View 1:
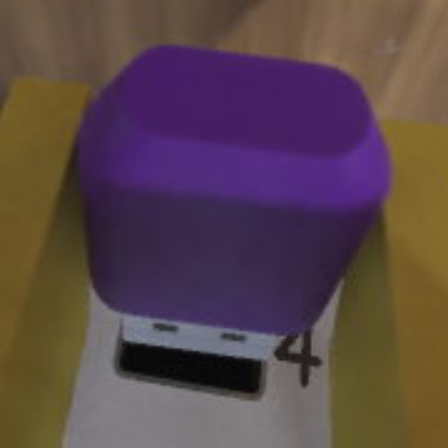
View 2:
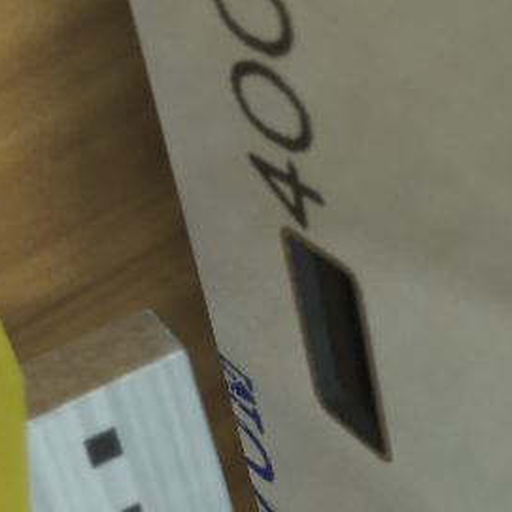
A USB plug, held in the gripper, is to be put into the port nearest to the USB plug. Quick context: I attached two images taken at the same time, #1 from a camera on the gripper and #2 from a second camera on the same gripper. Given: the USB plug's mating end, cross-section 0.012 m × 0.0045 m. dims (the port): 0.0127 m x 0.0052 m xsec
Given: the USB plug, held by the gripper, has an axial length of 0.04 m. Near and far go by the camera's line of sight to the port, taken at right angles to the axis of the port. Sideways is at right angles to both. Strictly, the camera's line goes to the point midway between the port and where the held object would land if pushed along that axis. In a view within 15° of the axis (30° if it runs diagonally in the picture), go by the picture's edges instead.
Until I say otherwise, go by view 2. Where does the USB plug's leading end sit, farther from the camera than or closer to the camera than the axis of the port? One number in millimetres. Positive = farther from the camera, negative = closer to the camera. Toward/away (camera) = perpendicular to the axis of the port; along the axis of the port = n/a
0.5
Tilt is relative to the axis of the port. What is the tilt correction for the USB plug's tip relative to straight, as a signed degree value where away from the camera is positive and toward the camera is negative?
+3°
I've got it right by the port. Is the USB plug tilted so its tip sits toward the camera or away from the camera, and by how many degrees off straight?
Tip toward the camera, 3°
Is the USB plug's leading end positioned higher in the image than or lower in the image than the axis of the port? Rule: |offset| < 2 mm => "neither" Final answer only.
neither
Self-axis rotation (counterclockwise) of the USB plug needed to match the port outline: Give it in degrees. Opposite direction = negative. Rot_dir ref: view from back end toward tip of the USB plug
-2
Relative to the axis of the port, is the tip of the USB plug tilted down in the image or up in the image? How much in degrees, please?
Down, 3°
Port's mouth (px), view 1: [192, 350]
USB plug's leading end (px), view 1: [198, 321]
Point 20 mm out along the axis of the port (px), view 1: [205, 302]
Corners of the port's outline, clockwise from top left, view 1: [128, 306], [264, 330], [258, 395], [117, 370]
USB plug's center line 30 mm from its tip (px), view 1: [229, 176]
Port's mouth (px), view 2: [336, 344]
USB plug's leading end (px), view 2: [192, 412]
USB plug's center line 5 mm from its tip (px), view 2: [108, 452]
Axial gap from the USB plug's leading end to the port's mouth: 8.8 mm
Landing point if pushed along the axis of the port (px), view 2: [327, 338]
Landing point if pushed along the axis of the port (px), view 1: [193, 341]
